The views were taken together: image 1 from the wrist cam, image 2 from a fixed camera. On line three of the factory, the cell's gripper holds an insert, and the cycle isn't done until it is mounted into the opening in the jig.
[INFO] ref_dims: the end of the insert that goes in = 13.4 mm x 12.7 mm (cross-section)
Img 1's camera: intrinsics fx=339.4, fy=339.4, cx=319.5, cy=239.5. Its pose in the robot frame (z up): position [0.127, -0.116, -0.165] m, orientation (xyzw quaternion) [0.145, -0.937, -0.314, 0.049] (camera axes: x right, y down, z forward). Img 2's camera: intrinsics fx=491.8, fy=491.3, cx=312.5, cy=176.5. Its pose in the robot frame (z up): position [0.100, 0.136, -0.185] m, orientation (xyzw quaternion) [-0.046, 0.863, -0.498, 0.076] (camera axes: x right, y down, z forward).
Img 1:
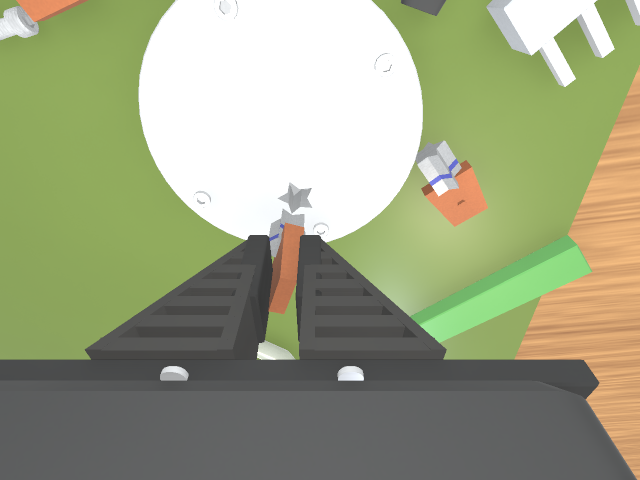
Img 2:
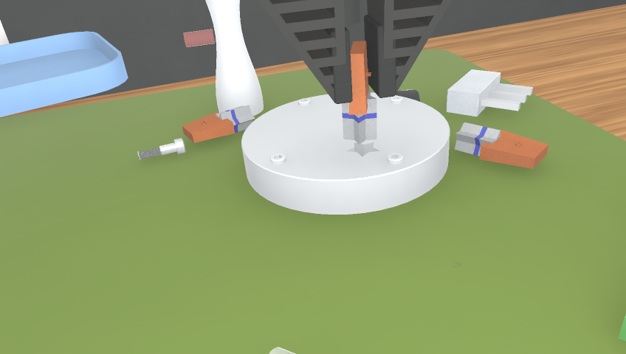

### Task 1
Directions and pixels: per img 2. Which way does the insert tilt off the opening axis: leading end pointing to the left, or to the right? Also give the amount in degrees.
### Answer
1° left

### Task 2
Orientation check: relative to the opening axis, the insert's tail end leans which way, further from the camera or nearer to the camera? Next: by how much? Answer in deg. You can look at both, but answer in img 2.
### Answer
2° nearer

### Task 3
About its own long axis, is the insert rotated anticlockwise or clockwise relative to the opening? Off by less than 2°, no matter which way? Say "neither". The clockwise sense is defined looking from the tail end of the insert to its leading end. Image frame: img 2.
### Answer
neither

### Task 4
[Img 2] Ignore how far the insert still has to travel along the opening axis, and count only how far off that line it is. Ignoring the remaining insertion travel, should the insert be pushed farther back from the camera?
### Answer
Yes.

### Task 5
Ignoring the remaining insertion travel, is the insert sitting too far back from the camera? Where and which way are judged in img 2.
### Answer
No.

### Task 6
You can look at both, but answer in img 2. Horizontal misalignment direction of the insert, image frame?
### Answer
left
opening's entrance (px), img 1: (296, 198)
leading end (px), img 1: (289, 222)
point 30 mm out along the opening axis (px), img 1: (291, 246)
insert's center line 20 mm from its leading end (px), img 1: (286, 258)
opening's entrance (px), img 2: (363, 148)
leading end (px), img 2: (360, 136)
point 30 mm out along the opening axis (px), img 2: (360, 80)
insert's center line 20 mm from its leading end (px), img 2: (359, 90)
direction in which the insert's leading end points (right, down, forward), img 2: [0.07, 0.85, 0.52]
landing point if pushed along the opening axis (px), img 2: (361, 155)
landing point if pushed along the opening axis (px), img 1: (291, 210)
